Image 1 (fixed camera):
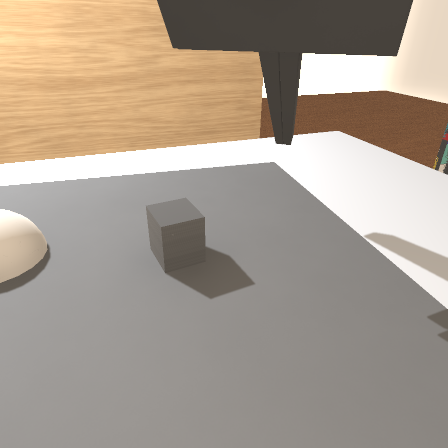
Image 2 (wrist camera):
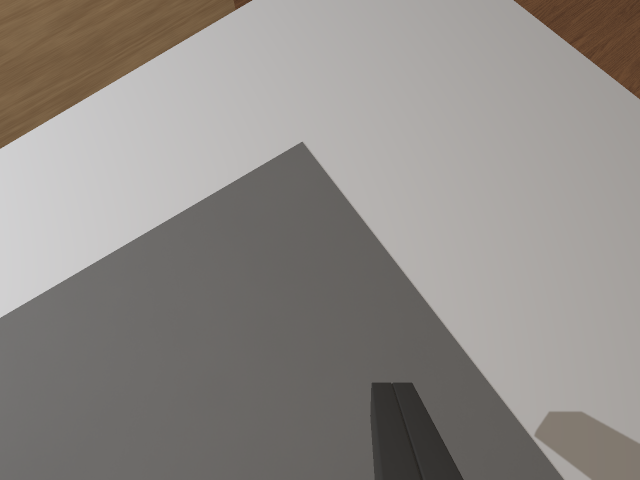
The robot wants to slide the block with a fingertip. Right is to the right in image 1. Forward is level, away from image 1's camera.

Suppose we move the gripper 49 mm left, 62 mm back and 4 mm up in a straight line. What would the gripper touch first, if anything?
Nothing
